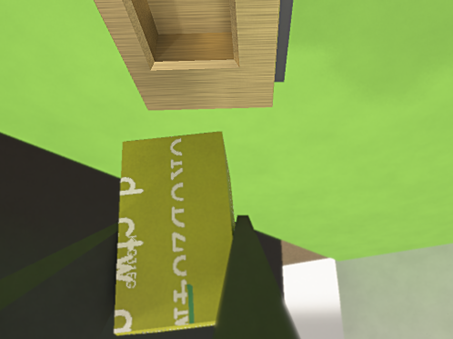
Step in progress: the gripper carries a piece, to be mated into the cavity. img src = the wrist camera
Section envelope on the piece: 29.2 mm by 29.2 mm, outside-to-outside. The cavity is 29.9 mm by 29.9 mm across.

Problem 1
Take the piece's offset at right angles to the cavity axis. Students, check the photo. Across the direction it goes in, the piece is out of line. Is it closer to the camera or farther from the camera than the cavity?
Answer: Farther

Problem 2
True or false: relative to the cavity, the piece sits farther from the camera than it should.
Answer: True

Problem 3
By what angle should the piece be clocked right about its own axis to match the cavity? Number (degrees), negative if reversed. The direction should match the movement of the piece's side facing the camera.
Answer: 0

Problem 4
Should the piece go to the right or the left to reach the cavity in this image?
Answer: The left

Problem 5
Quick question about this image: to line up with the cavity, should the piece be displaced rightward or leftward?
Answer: It should be displaced leftward.

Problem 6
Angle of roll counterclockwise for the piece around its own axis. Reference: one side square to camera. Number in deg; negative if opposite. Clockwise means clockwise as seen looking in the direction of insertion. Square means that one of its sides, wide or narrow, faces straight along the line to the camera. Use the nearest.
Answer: 12

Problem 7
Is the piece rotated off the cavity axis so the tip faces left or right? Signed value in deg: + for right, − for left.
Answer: -6

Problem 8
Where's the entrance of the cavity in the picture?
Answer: [184, 25]

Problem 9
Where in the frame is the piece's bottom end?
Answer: [184, 161]

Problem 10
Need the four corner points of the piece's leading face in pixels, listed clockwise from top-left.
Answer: [125, 141], [220, 131], [228, 176], [156, 184]

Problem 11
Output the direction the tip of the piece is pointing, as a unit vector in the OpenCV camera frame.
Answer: [-0.11, -0.93, 0.34]

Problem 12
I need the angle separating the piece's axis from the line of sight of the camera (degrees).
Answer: 58

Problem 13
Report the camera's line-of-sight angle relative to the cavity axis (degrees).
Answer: 37

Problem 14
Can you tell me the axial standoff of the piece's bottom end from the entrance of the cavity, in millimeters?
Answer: 38.8

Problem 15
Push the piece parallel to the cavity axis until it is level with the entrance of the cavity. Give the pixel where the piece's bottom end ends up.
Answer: [190, 74]

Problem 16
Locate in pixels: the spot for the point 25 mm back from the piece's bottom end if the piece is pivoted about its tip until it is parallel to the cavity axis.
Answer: [178, 230]
